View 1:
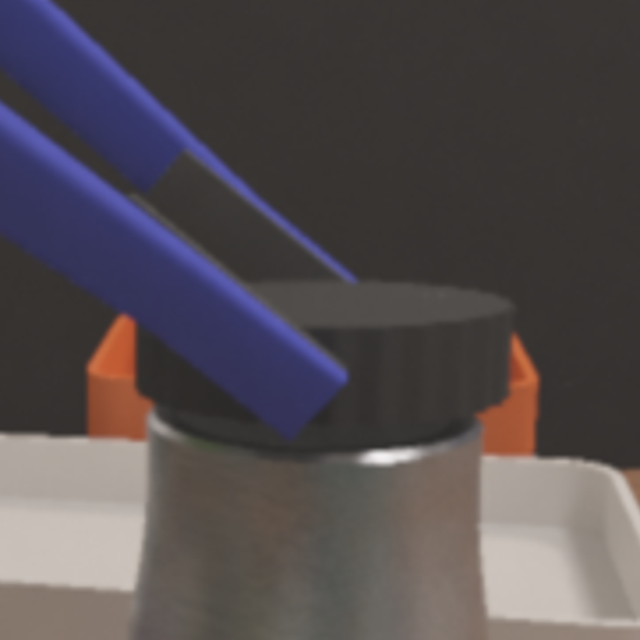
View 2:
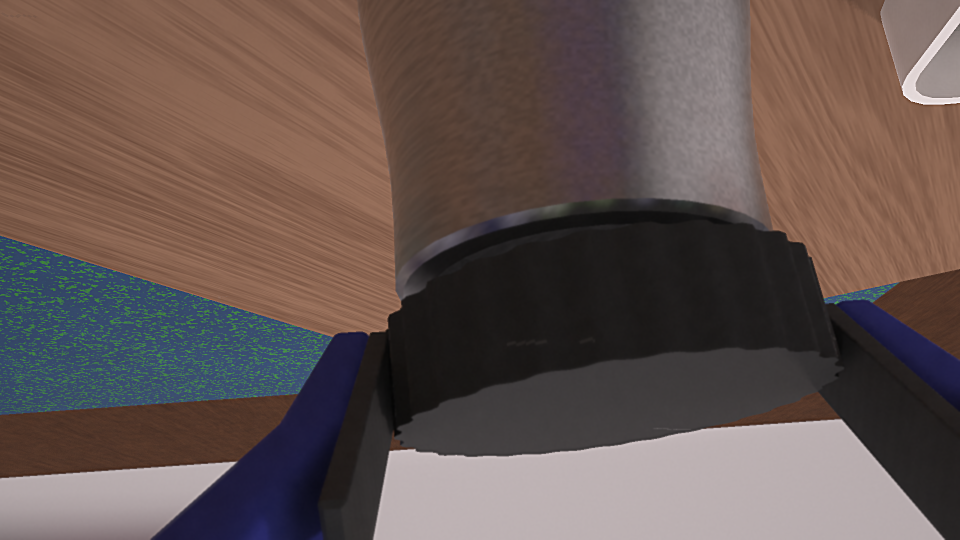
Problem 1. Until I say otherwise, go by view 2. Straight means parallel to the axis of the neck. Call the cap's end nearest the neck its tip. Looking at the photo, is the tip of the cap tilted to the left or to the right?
To the left.

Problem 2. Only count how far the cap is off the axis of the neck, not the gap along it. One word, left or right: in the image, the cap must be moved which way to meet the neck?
left

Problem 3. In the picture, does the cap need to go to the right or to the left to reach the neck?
It needs to go to the left.

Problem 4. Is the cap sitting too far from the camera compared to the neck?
Yes

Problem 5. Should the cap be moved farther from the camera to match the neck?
No

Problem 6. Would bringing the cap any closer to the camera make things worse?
No
